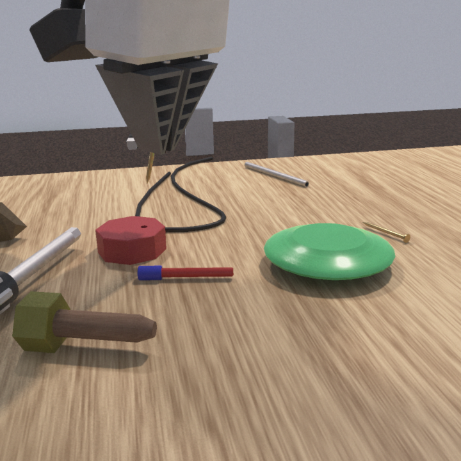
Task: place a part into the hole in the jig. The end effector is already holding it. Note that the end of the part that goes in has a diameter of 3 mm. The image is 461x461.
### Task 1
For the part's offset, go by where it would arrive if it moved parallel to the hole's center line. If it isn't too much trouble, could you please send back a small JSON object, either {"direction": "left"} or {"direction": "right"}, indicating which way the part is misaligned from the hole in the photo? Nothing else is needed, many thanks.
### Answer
{"direction": "right"}
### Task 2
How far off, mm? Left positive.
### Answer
-4.2 mm
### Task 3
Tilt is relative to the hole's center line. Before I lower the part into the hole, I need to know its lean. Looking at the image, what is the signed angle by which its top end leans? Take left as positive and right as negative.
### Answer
-13.0°
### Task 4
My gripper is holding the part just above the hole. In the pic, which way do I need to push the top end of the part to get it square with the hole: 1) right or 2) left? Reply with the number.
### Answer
2
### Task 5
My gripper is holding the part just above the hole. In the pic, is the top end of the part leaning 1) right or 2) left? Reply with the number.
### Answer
1
